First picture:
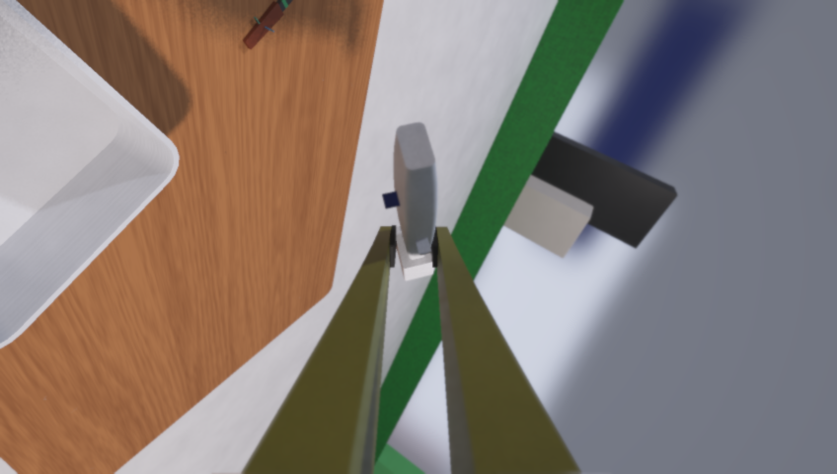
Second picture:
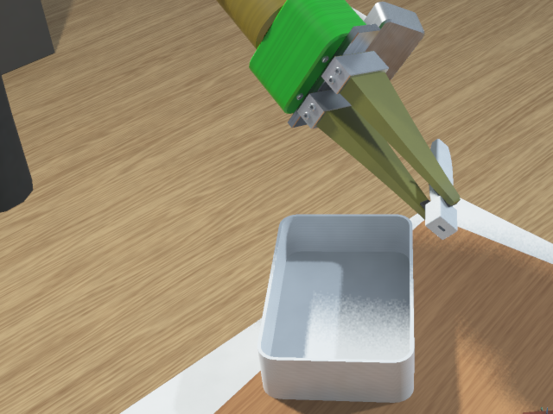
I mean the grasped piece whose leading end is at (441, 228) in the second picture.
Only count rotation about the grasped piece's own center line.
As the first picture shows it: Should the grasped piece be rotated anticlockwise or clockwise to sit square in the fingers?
Clockwise
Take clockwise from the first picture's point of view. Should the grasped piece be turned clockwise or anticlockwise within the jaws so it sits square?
Clockwise
